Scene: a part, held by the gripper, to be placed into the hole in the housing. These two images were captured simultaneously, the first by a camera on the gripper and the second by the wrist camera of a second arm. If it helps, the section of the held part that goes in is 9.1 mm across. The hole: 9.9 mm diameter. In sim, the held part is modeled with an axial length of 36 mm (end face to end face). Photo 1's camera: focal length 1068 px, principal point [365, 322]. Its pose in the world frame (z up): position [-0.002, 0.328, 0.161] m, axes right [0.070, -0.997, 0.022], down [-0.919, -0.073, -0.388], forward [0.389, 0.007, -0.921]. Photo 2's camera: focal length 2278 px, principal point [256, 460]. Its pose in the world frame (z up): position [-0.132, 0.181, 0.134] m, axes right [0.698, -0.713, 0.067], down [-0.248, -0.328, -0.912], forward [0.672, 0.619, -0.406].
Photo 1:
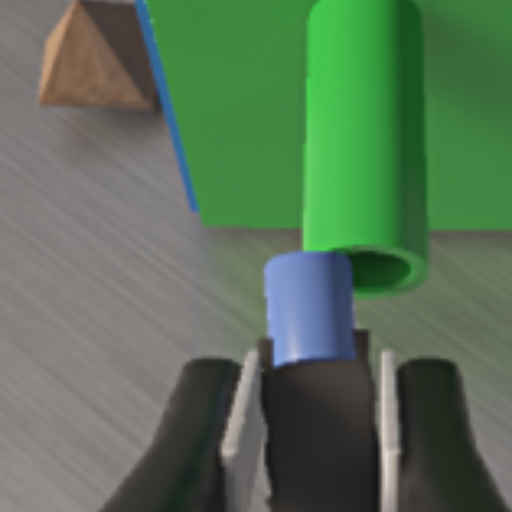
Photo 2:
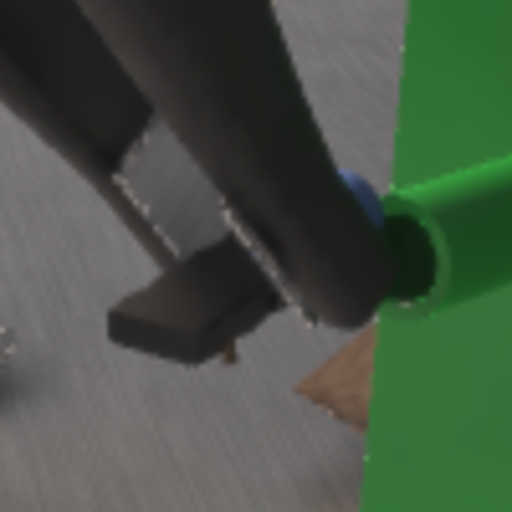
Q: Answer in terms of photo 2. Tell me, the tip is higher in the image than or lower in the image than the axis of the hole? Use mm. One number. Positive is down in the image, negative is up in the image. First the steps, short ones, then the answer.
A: Tip at [350, 208], hole at [397, 258]
Gap along the axis ≈ 0.9 mm
Pushed straight in, it lands at [355, 206]
Its miss has a component of 62.7 px up in the image
Scale that way ≈ 9.27 px/mm
Offset = 62.7 / 9.27 = 6.8 mm
So: -6.8
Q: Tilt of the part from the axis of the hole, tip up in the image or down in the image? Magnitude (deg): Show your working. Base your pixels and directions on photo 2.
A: Tip at [350, 208]
30 mm back along its center line: [185, 316]
If it were straight, that would be at [163, 266]
The difference has a component of 54.4 px down in the image
At about 10.13 px/mm, that's 54.4 / 10.13 = 5.4 mm
Its back end leans asin(5.4 / 30) = 10° that way, so its tip points up in the image
So: up, 10°
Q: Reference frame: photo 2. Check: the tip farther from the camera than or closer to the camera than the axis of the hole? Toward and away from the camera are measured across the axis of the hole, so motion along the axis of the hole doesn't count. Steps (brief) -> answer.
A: Photo 2: tip at [350, 208], hole at [397, 258]
Photo 1: tip at [307, 263], hole at [366, 273]
Let g be the gap along the axis, d the offset away from photo 2's camera, and s the offset downward in photo 2
s ≈ -6.8 mm
In photo 2 it looks 3.1 mm out along the axis: 0.63 g + 0.77 d + 0.02 s = 3.1
In photo 1 it looks -1.1 mm out along the axis: 0.9 g + 0.2 d + 0.38 s = -1.1
Solving: g = 0.9 mm, d = 3.5 mm
So: farther
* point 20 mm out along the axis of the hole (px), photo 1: [366, 450]
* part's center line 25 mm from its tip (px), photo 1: [327, 503]
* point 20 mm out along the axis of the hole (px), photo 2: [279, 299]
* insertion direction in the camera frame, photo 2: [0.65, -0.27, 0.71]
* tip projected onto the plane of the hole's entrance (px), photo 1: [307, 255]
